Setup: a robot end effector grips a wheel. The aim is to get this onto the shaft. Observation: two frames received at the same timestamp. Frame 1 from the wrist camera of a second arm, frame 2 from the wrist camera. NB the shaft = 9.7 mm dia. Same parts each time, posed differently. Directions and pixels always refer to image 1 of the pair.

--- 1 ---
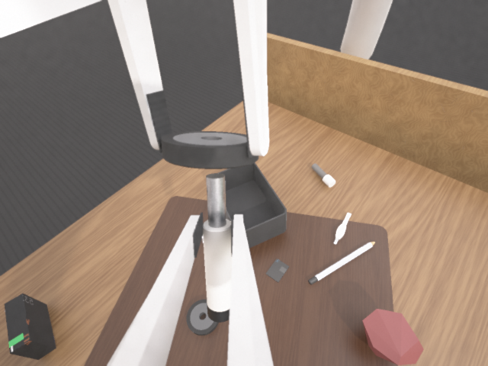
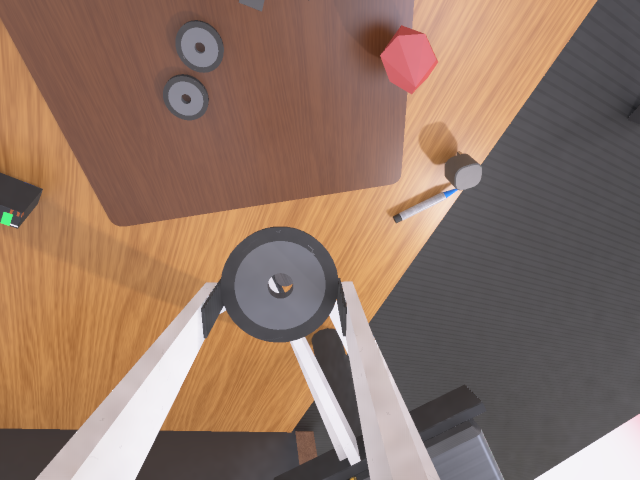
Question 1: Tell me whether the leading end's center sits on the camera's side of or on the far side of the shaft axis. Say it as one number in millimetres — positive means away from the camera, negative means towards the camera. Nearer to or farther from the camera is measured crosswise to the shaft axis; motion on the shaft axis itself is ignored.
0.8
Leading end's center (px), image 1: [211, 156]
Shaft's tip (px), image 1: [215, 175]
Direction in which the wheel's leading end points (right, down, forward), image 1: [-0.04, 0.94, 0.33]

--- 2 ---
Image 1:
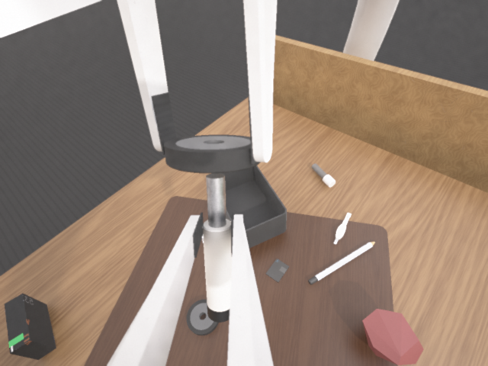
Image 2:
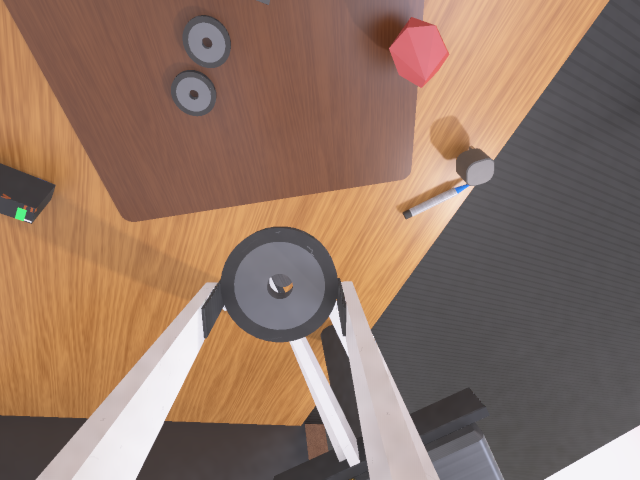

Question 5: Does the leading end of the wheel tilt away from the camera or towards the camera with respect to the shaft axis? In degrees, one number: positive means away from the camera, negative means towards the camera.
0

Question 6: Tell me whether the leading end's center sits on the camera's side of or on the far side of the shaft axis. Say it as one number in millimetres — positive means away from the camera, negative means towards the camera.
0.0
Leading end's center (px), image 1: [214, 160]
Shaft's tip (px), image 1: [215, 175]
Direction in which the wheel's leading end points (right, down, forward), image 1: [0.00, 0.94, 0.33]

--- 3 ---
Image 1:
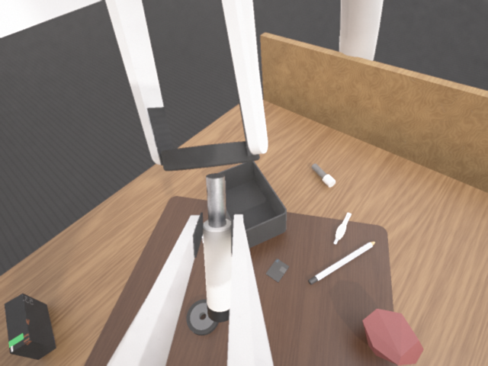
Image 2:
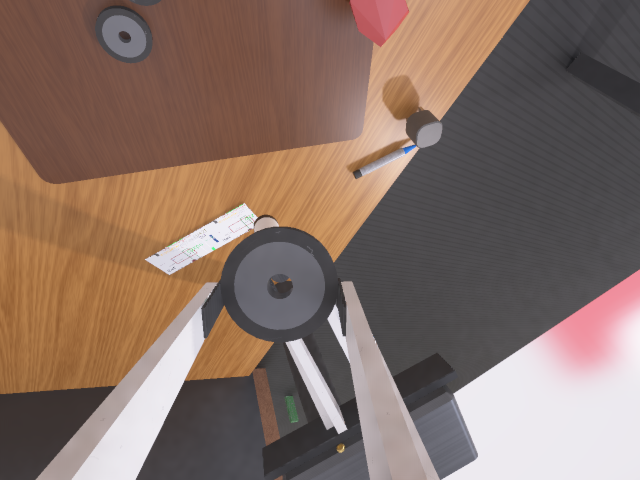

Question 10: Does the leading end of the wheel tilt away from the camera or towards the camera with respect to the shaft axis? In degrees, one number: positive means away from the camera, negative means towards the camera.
-13

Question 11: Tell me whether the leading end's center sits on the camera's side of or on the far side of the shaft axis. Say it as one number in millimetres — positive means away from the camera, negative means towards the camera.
-1.3
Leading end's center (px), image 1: [212, 165]
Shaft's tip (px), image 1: [215, 175]
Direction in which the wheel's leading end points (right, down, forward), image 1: [0.11, 0.99, 0.13]

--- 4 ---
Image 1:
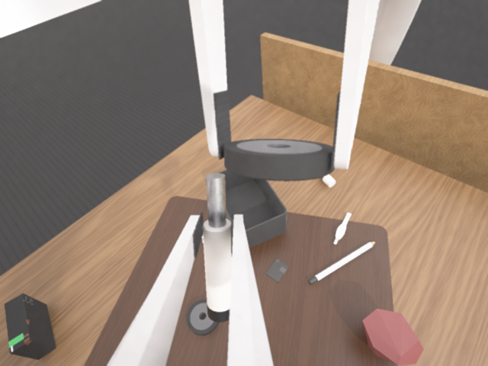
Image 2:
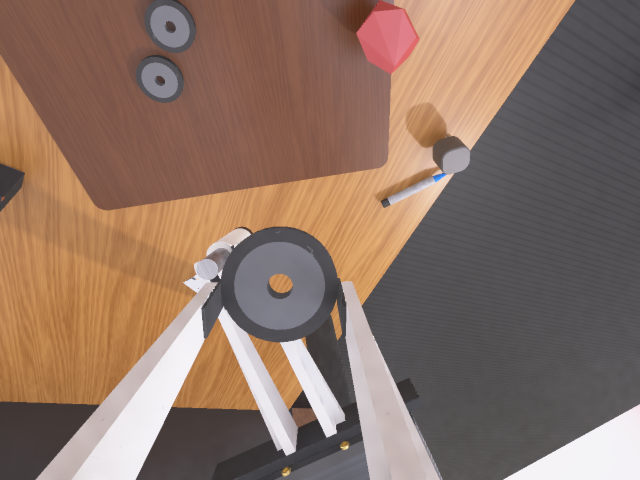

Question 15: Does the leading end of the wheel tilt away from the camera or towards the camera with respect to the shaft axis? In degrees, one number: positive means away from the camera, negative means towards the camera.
-2

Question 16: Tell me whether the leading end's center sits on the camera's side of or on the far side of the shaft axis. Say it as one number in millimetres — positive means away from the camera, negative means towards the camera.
-16.7
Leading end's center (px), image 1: [277, 166]
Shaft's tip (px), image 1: [215, 175]
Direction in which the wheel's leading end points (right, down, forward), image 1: [-0.01, 0.95, 0.30]

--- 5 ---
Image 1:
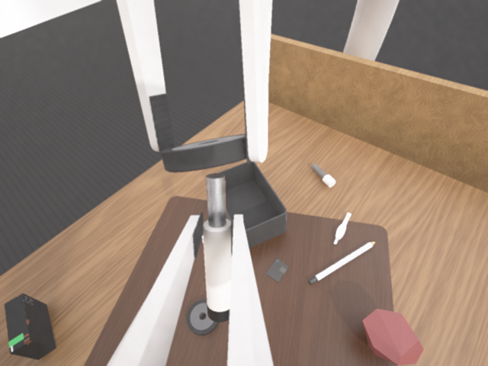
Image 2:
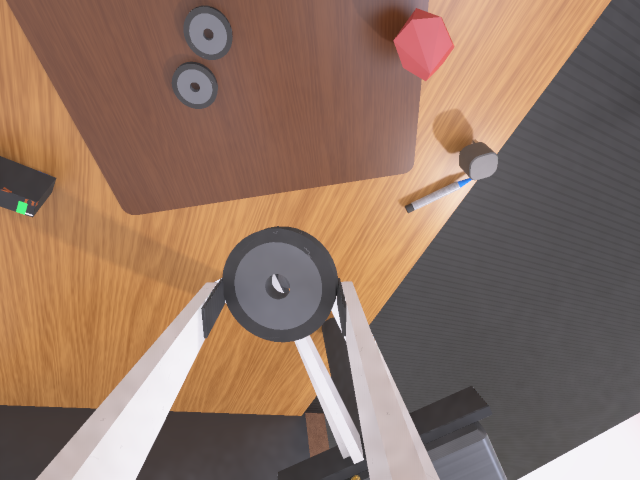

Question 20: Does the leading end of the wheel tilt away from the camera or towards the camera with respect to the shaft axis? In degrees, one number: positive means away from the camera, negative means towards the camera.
-6

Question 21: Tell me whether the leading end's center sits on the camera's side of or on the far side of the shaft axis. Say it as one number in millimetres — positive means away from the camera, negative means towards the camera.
1.5
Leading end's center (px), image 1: [212, 160]
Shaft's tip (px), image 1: [215, 175]
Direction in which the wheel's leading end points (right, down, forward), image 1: [0.18, 0.95, 0.25]
